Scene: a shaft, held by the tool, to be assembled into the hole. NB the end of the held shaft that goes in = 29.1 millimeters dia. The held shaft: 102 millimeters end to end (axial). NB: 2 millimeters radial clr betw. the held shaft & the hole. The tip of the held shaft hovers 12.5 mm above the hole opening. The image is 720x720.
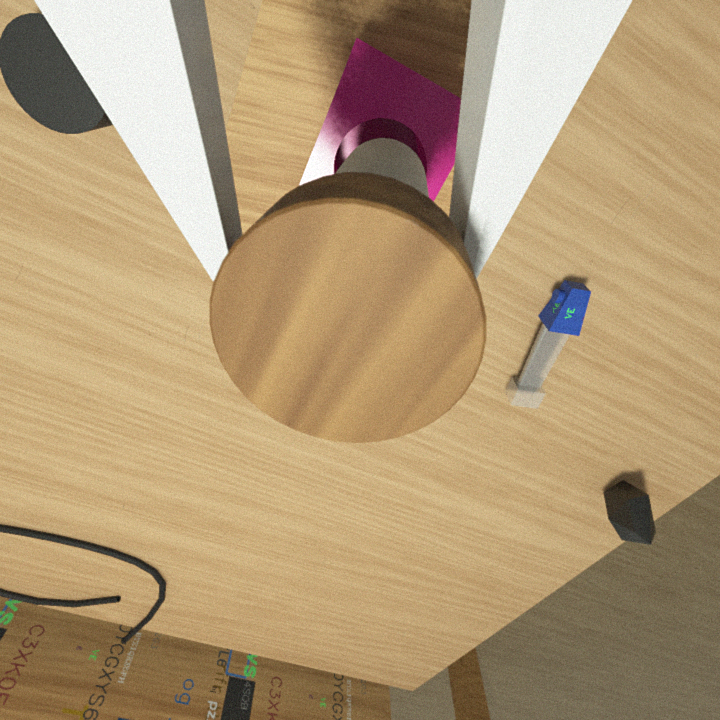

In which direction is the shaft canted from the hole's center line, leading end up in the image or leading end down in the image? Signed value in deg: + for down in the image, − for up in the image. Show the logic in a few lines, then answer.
Leading end at (382, 186)
50 mm back along its center line: (371, 231)
If it were straight, that would be at (393, 235)
The difference has a component of 2.8 px up in the image
At about 4.16 px/mm, that's 2.8 / 4.16 = 0.7 mm
Its tail end leans asin(0.7 / 50) = 1° that way, so its leading end points down in the image
Answer: 1
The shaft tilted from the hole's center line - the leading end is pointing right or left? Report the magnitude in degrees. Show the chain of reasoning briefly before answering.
Leading end at (382, 186)
50 mm back along its center line: (371, 231)
If it were straight, that would be at (393, 235)
The difference has a component of 22.2 px left
At about 4.2 px/mm, that's 22.2 / 4.2 = 5.3 mm
Its tail end leans asin(5.3 / 50) = 6° that way, so its leading end points right
Answer: Right, 6°
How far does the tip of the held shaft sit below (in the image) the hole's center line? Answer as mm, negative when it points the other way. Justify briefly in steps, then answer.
Leading end at (382, 186), hole at (380, 171)
Gap along the axis ≈ 12.5 mm
Pushed straight in, it lands at (380, 178)
Its miss has a component of 7.4 px down in the image
Scale that way ≈ 3.0 px/mm
Offset = 7.4 / 3.0 = 2.5 mm
Answer: 2.5
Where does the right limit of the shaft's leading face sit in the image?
(426, 187)
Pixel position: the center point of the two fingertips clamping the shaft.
(348, 338)
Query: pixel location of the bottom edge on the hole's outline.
(378, 218)
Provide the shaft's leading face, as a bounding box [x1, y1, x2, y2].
[338, 138, 426, 230]
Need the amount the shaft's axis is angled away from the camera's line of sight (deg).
12°
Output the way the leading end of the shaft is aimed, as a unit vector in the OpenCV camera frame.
[0.10, -0.54, 0.84]
